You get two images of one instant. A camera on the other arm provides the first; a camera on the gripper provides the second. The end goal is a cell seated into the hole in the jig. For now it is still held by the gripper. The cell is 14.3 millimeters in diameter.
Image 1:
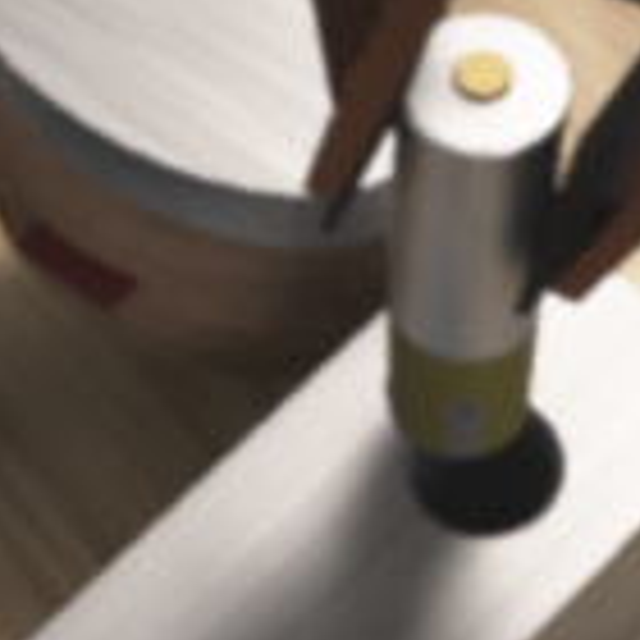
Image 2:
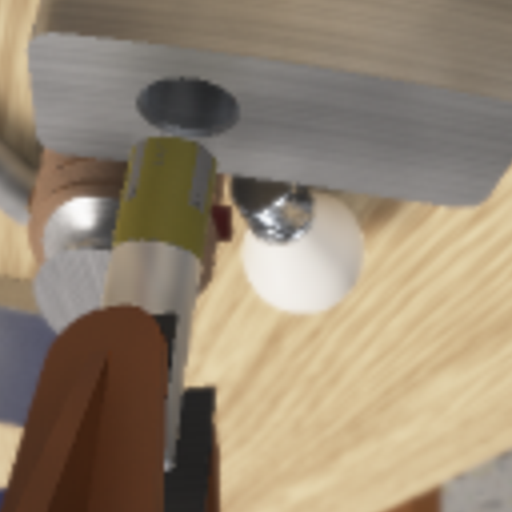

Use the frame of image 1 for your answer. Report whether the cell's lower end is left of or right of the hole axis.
Left

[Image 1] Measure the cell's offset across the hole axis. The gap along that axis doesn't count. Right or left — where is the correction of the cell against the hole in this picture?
Right

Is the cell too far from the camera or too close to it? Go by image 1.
Too far from the camera, by 3.8 mm.

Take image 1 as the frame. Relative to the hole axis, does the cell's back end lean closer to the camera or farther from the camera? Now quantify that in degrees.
Farther, 2 degrees

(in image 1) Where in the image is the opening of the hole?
[482, 463]

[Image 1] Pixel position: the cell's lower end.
[457, 396]

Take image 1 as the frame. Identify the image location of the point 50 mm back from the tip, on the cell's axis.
[482, 81]

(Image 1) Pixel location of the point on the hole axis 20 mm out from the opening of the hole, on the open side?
[492, 365]

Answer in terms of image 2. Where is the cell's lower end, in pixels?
[174, 157]

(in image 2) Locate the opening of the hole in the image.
[188, 108]

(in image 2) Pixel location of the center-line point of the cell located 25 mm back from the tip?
[149, 300]

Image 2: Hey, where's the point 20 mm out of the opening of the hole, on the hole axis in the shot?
[172, 217]

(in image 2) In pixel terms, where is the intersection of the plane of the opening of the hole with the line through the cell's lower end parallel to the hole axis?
[179, 123]

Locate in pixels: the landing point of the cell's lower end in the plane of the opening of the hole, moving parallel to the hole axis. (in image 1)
[454, 427]
